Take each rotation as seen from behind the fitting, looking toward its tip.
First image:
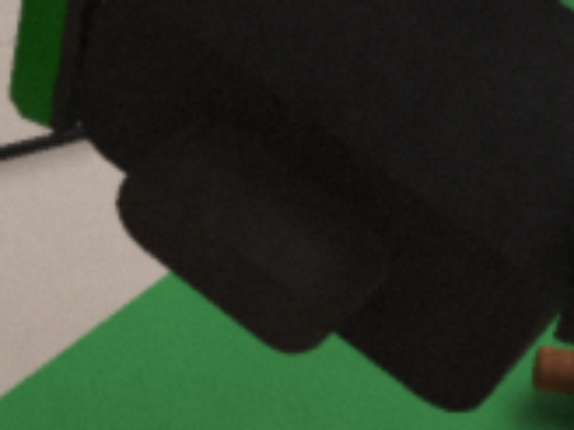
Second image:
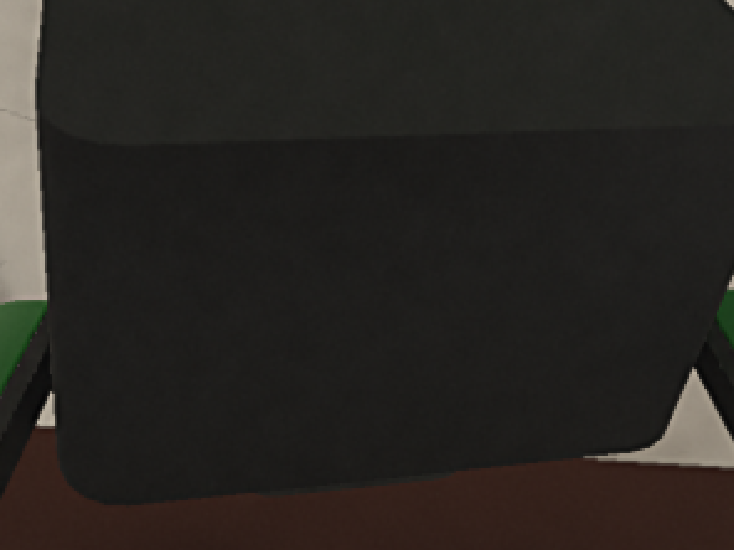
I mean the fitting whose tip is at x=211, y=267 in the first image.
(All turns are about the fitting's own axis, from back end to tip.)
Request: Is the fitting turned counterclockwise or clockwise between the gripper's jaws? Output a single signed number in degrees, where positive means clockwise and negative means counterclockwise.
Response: -11
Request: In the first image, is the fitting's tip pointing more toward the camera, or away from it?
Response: toward
